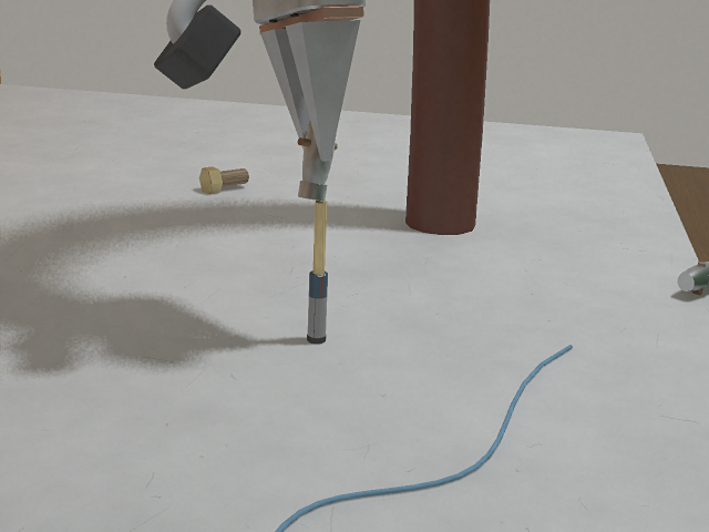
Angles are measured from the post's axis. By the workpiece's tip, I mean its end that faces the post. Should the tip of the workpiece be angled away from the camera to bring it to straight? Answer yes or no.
yes
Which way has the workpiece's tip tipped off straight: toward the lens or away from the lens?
Toward the lens, by 13°.
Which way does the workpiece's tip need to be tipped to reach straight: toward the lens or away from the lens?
Away from the lens, by 13°.
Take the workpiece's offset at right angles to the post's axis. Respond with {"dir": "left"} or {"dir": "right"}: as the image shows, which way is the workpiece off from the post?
{"dir": "left"}
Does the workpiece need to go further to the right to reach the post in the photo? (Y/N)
Y
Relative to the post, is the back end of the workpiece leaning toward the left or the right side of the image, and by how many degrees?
Toward the right side, 7 degrees
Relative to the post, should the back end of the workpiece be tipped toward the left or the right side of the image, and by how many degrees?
Toward the left side, 7 degrees
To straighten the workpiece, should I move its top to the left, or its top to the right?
Top to the left
